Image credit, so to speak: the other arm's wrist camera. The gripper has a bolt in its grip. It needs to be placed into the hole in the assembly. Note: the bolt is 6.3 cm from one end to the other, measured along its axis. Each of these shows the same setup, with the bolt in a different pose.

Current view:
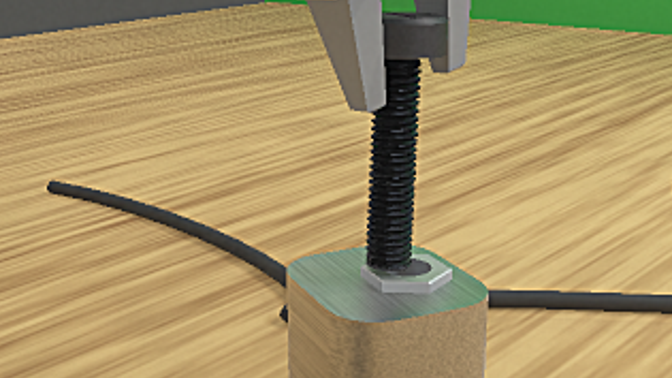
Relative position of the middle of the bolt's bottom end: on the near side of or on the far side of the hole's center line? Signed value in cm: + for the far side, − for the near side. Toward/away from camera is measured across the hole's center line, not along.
-0.15

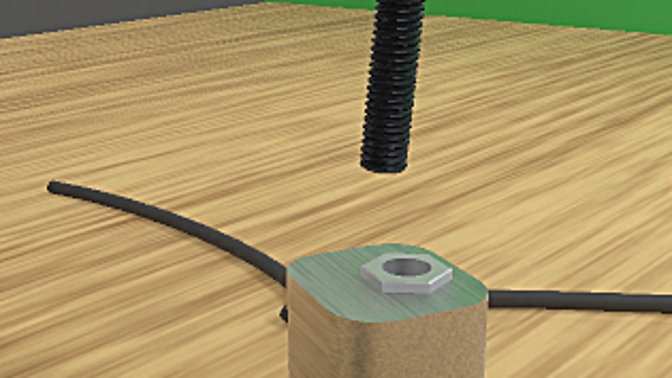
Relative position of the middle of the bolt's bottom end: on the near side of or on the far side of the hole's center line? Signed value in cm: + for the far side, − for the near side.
-0.18

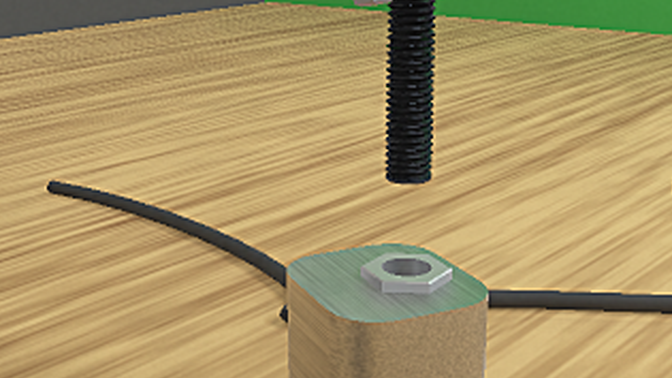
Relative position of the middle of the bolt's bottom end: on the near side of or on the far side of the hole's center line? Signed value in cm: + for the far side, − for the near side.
0.00

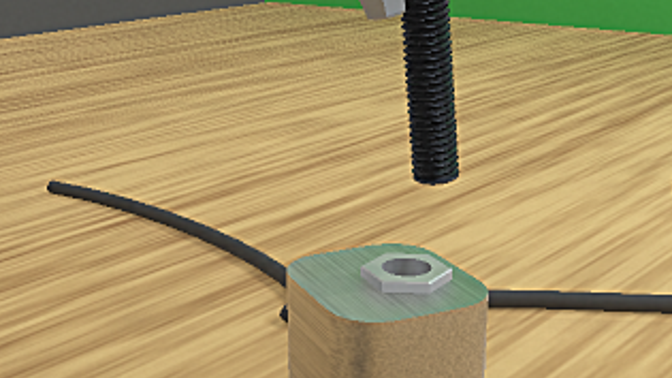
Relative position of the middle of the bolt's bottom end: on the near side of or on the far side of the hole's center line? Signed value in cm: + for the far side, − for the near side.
0.33

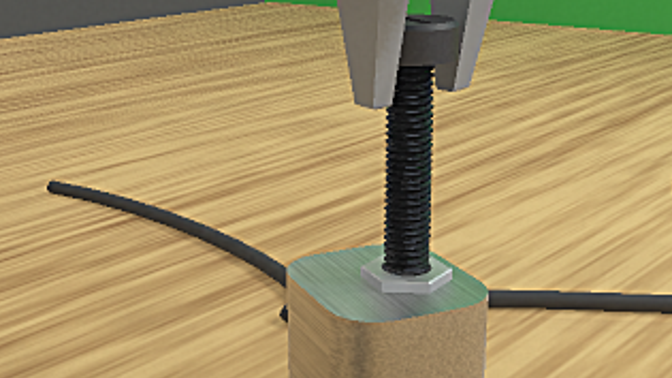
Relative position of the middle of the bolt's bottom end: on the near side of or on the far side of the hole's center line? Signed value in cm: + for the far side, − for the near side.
-0.03

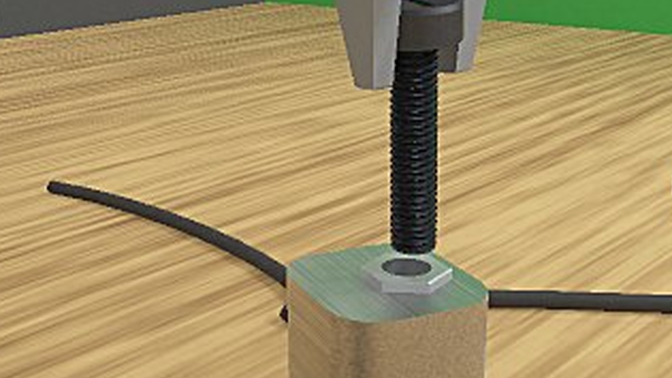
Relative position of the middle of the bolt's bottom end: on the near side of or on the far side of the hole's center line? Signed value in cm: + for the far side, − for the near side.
0.13
